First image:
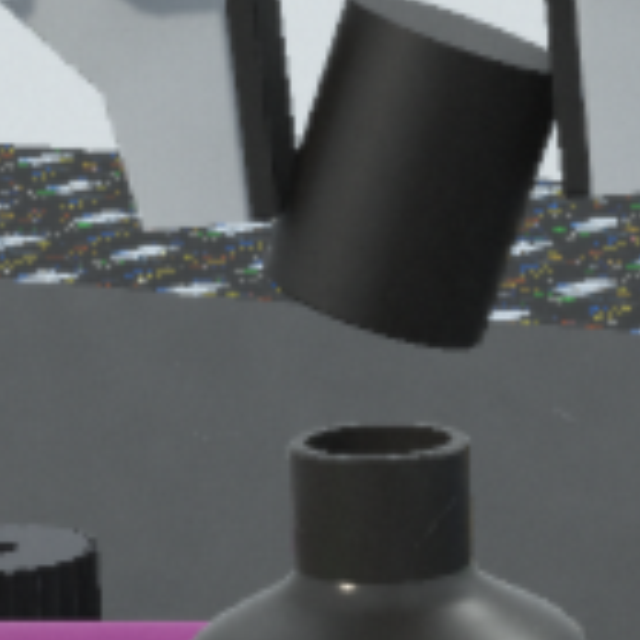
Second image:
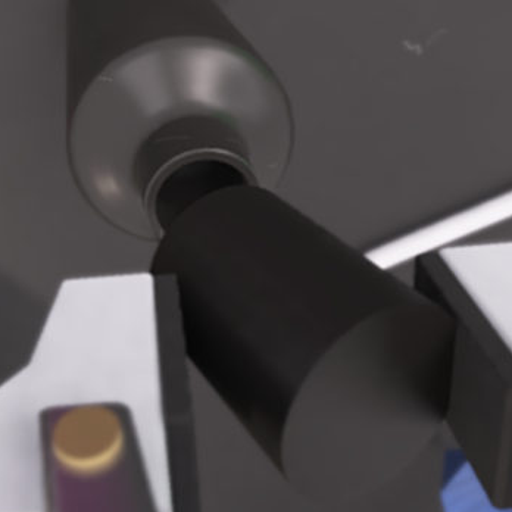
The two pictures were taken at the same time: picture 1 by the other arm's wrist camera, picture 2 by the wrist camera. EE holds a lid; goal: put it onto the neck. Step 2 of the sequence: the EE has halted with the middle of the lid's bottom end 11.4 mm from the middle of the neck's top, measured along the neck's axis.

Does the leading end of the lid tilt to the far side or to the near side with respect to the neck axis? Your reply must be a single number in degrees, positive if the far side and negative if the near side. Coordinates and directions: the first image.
3
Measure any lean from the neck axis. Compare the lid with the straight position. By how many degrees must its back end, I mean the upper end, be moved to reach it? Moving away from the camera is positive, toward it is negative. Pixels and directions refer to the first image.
+3°
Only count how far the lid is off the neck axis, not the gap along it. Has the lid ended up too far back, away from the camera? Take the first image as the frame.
No
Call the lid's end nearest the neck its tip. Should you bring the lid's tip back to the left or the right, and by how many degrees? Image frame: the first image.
The right, 20°
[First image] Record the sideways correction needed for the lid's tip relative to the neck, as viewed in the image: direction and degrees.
Right, 20°
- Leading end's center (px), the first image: (371, 306)
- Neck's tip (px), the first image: (378, 439)
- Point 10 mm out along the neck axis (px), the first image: (373, 320)
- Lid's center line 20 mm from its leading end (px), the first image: (446, 73)
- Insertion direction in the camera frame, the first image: [0.01, 0.95, 0.31]
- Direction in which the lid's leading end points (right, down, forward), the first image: [-0.33, 0.89, 0.31]
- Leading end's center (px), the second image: (223, 263)
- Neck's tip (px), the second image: (204, 204)
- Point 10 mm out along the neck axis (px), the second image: (220, 248)
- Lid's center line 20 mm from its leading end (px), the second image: (347, 377)
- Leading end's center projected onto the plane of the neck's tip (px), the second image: (204, 211)
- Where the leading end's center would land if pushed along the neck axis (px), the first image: (377, 442)
